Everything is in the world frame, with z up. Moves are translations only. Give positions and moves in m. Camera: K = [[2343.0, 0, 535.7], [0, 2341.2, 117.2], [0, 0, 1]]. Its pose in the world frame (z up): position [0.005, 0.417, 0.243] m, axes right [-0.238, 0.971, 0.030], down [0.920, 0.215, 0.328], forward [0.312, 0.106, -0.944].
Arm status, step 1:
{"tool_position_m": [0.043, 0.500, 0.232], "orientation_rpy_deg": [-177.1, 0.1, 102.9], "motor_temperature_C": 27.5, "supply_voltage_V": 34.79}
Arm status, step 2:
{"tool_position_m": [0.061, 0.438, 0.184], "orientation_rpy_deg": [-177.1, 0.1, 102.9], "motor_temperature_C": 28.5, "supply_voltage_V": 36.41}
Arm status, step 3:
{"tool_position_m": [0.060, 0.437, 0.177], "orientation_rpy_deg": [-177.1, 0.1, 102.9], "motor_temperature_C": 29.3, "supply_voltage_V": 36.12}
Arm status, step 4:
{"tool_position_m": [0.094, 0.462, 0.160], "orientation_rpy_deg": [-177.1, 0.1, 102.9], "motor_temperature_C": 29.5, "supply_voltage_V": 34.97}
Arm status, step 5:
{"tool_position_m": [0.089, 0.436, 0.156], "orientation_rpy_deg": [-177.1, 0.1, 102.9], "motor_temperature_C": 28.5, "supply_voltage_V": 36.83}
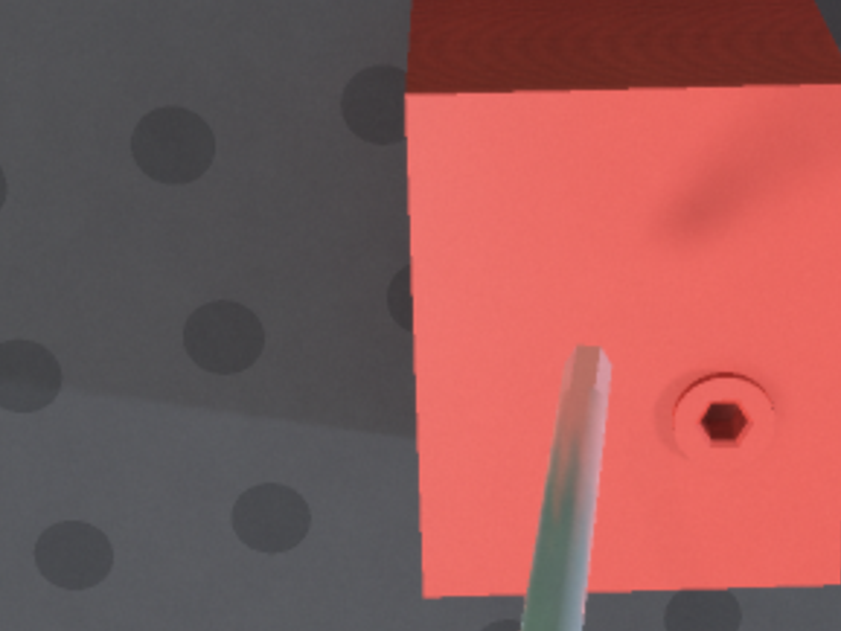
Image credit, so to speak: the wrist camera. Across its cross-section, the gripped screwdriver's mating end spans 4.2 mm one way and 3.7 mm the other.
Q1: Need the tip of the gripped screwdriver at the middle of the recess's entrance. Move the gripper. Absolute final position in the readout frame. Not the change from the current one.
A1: [0.100, 0.454, 0.138]
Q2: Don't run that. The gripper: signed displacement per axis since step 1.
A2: [0.046, -0.064, -0.076]
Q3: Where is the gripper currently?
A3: [0.089, 0.436, 0.156]
